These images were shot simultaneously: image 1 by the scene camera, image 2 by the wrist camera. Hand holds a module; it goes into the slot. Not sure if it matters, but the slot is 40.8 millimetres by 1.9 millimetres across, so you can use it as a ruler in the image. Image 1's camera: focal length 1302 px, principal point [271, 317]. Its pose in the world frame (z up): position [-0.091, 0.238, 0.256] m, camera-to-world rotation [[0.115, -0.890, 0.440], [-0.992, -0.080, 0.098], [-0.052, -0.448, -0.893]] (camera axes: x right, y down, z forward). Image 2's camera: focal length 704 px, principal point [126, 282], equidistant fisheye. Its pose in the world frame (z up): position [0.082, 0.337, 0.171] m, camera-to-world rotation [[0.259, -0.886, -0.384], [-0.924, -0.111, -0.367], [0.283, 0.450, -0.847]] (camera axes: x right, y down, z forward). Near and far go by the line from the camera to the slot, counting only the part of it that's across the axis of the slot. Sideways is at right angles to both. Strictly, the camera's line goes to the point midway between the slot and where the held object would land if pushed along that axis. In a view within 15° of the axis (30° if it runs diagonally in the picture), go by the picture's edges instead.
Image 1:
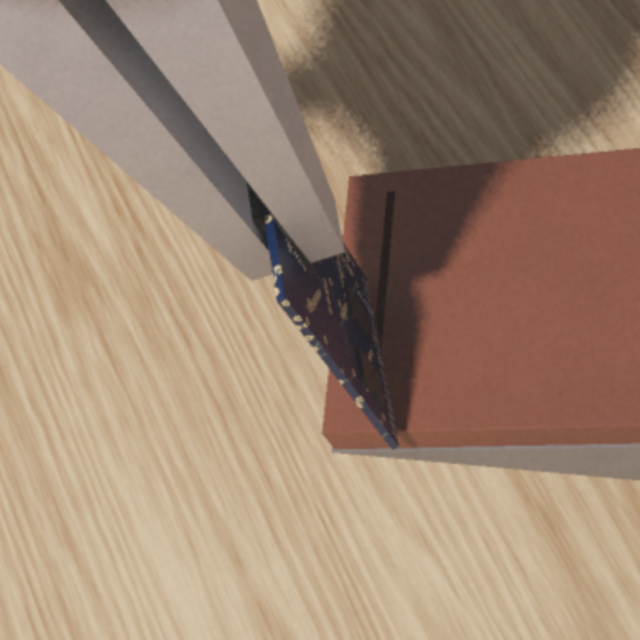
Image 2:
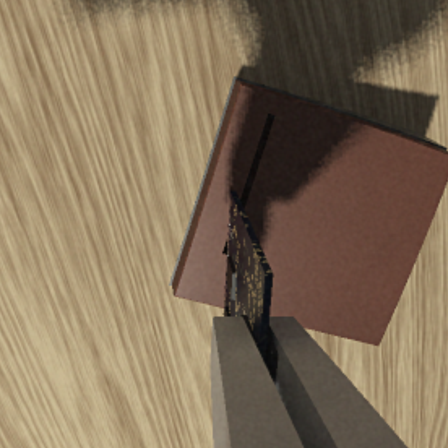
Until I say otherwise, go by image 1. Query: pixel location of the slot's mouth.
[383, 272]
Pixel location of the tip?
[379, 360]
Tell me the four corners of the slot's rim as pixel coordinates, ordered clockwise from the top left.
[386, 191], [395, 190], [380, 359], [371, 359]
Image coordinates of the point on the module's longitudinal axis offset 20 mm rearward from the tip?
[346, 315]
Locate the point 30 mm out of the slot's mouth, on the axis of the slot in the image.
[342, 198]
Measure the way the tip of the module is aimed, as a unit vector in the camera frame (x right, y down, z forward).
[0.37, 0.46, 0.80]
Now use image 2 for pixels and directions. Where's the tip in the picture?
[229, 262]
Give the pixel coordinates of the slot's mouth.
[248, 186]
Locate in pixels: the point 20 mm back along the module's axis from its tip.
[237, 289]
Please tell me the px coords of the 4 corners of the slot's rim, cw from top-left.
[268, 113], [275, 115], [228, 255], [222, 253]
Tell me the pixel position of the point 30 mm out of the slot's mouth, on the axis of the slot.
[269, 221]
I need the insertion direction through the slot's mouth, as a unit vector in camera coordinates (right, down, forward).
[0.00, -0.40, 0.92]
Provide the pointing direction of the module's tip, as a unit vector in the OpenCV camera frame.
[0.03, -0.37, 0.93]
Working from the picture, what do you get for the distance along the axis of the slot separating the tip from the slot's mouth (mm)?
2
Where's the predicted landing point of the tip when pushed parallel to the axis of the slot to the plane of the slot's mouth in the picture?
[228, 259]
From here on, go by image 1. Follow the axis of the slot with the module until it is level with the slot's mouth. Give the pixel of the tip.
[381, 364]
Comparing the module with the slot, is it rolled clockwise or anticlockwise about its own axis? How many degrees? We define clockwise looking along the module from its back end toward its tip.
15° anticlockwise
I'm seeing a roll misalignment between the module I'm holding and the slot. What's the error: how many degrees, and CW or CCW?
15° CCW
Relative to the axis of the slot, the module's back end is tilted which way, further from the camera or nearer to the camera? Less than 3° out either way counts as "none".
none
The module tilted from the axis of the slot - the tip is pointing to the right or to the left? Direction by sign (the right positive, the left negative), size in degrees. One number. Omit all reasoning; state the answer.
1
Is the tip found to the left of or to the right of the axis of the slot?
left
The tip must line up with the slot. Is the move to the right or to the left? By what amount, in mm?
10 mm right
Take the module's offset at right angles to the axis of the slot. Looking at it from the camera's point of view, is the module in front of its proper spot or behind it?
front
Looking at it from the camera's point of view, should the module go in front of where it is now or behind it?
behind
